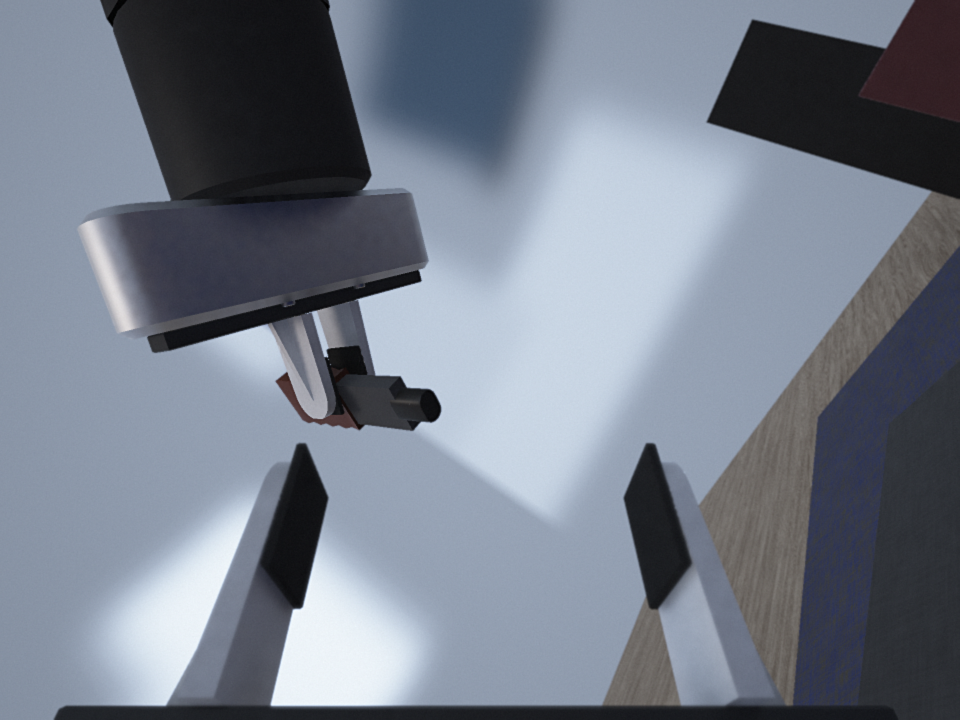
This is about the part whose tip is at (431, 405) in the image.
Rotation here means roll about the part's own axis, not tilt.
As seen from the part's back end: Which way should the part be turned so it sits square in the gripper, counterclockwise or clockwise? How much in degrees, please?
counterclockwise, 18.5°

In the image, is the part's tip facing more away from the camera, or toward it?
toward
